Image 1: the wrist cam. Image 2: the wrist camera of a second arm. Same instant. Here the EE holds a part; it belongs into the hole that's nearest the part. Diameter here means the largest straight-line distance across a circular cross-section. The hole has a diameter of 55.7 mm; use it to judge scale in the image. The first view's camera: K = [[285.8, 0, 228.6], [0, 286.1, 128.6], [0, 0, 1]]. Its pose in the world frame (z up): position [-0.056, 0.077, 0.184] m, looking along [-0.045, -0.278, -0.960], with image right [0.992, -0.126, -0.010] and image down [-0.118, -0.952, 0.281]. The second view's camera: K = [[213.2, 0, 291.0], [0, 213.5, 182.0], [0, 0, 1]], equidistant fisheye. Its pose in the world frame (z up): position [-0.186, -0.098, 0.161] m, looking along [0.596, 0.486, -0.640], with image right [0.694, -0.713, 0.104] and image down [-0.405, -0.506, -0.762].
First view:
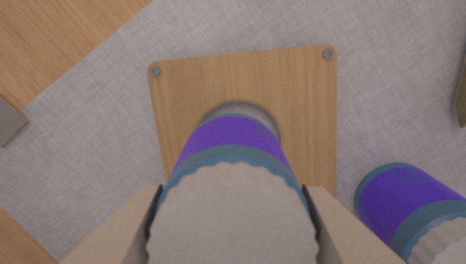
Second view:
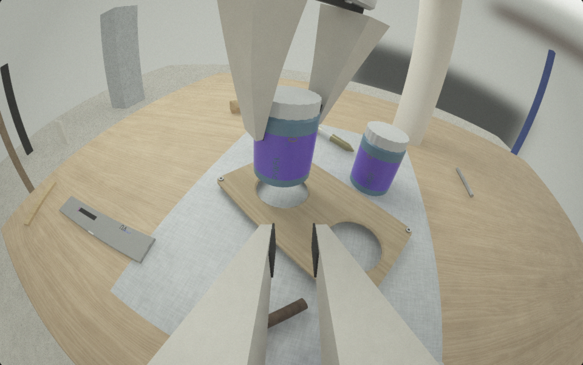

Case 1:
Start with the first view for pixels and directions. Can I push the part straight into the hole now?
Not yet. Shift the part 3.8 mm right. Then guide it straight in.
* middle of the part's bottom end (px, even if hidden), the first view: (232, 159)
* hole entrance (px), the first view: (238, 144)
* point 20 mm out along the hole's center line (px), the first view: (238, 156)
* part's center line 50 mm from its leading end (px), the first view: (232, 209)
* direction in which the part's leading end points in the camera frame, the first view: [0.01, -0.28, 0.96]
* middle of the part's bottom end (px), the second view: (281, 170)
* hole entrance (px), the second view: (282, 187)
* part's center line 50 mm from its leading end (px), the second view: (286, 123)
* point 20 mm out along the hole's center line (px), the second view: (284, 172)
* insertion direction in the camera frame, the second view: [-0.10, 0.76, 0.64]
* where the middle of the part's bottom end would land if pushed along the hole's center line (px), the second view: (279, 189)
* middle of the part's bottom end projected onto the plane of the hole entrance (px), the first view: (232, 144)
